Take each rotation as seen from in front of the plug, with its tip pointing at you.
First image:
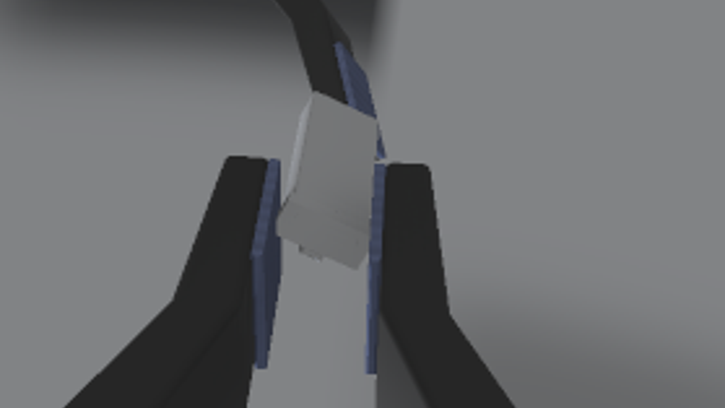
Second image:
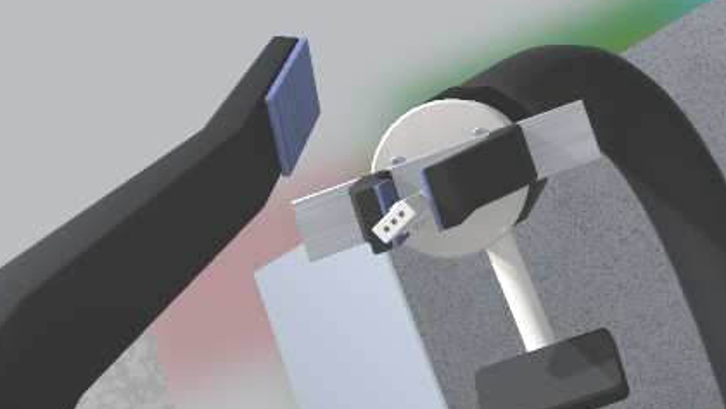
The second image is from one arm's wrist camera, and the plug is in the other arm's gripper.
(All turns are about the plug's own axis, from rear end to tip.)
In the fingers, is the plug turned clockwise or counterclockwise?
counterclockwise
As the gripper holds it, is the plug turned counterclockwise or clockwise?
counterclockwise
